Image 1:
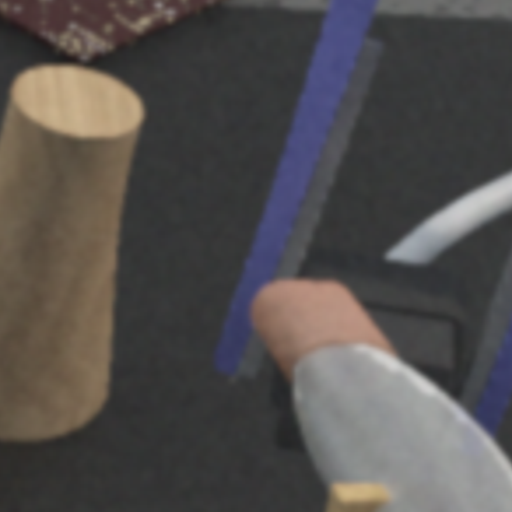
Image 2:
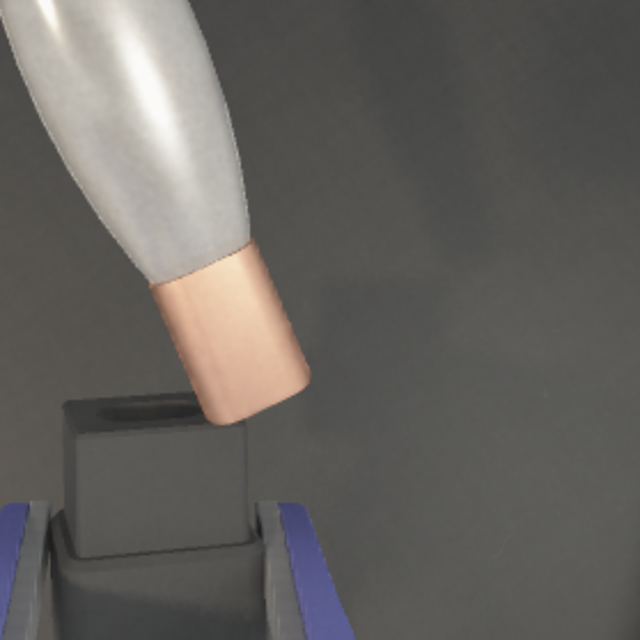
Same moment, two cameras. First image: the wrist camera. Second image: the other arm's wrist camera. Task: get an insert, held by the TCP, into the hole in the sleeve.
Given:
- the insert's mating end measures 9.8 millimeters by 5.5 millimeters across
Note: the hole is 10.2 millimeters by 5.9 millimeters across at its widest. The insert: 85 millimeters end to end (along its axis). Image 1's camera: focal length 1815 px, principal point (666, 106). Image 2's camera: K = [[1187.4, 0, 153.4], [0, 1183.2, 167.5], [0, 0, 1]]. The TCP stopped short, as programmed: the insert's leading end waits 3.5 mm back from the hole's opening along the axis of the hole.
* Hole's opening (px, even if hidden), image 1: (364, 407)
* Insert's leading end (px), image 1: (300, 306)
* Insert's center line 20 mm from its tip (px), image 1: (370, 405)
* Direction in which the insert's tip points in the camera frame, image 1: [-0.46, -0.33, 0.82]
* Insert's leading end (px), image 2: (260, 399)
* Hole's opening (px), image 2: (151, 410)
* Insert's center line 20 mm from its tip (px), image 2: (169, 187)
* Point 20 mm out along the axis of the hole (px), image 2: (146, 199)
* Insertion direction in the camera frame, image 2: [0.02, 1.00, 0.09]
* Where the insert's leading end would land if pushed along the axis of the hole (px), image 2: (261, 439)
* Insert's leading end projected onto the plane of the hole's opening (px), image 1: (303, 293)
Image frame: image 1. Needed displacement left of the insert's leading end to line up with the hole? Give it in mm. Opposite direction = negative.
-7
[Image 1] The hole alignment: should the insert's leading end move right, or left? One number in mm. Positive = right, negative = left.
7
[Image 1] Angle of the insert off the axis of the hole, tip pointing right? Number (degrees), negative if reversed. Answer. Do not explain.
-22
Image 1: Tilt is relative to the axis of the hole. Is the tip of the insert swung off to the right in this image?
No.
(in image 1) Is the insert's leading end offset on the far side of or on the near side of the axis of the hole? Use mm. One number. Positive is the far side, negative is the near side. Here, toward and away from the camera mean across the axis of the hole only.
-11
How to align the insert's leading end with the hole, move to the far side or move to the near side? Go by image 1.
Far side
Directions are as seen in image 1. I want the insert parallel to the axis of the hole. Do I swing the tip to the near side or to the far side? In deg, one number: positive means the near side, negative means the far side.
-2
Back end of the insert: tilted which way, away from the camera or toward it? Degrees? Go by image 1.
Away from the camera, 2°
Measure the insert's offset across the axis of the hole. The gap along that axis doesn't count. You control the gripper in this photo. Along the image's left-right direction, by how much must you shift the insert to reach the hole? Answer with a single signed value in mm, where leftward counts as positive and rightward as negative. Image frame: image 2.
+10 mm
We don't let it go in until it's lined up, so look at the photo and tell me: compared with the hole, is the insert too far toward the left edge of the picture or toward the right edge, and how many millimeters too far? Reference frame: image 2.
Toward the right edge, 10 mm
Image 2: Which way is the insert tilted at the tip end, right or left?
Right
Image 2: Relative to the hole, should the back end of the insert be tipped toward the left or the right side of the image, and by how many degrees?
Toward the right side, 22 degrees
